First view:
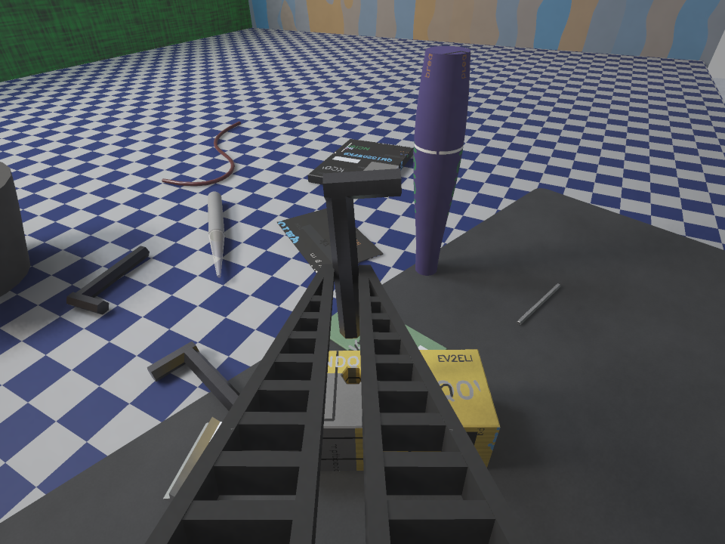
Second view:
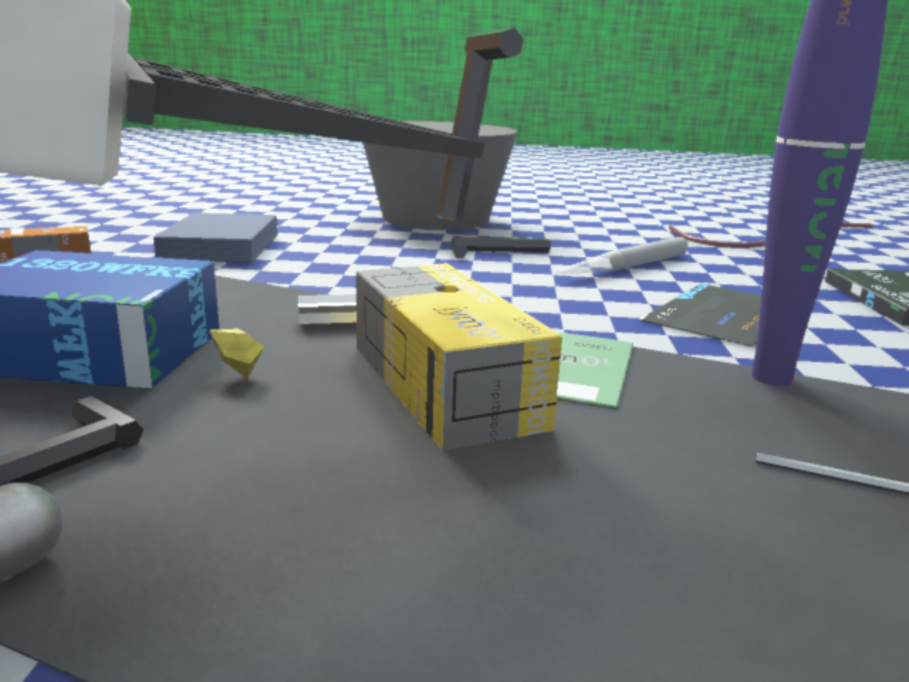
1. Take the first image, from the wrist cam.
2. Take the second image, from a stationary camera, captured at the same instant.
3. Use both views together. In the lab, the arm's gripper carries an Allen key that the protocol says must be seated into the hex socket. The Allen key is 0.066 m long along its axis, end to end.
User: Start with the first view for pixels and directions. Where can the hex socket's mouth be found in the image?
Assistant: [353, 375]
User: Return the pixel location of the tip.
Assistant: [351, 333]
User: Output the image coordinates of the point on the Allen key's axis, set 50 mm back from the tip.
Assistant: [341, 216]
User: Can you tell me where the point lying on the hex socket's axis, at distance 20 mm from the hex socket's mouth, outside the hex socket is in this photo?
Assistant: [352, 344]
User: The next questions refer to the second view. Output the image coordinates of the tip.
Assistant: [449, 219]
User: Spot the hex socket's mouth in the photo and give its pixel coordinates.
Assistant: [447, 288]
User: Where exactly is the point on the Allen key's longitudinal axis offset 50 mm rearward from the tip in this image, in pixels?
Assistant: [475, 78]
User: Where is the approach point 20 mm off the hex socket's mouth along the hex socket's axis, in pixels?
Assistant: [449, 237]
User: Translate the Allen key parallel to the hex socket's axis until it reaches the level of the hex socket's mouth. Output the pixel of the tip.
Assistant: [446, 288]
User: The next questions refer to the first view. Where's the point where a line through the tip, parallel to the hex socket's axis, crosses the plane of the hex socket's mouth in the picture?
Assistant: [353, 375]
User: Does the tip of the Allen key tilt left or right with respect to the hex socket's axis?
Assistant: Right
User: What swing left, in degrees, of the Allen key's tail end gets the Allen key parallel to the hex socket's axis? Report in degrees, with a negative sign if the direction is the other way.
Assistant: -2
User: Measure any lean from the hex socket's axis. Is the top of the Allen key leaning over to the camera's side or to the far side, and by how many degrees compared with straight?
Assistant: To the far side, 11 degrees.
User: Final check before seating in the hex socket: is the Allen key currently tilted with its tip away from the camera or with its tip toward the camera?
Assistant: It is tilted with its tip 11° toward the camera.
